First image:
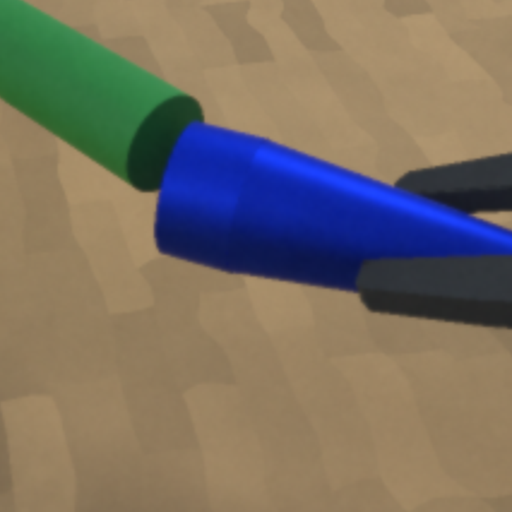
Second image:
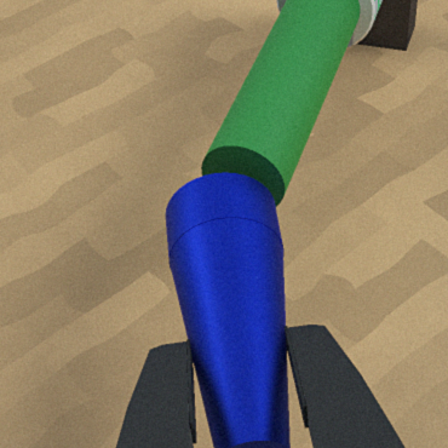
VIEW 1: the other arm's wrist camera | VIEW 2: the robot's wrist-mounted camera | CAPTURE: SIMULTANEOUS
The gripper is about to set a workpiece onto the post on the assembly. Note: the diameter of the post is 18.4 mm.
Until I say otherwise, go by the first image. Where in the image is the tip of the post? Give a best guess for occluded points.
[166, 144]

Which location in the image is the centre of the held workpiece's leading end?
[179, 187]

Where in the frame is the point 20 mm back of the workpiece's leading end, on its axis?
[293, 218]

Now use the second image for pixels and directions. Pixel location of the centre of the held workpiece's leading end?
[220, 213]

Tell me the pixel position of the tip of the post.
[242, 180]

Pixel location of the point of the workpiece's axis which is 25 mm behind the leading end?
[233, 306]

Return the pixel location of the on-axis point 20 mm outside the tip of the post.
[210, 249]

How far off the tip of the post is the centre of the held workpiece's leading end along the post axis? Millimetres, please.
6 mm

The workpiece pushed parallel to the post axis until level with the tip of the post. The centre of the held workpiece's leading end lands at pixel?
[230, 192]

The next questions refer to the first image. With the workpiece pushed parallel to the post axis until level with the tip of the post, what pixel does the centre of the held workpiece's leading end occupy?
[152, 170]

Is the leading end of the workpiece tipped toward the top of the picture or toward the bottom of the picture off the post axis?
Down

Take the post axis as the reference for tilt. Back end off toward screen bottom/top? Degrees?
Toward screen top, 17°

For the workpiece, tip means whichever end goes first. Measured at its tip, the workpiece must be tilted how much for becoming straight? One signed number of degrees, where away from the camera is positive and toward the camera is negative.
+18°

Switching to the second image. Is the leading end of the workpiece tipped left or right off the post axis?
Left

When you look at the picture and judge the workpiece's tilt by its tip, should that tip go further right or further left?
The tip should go further right.

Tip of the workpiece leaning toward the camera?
No

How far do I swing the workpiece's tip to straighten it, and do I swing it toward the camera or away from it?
10°, toward the camera
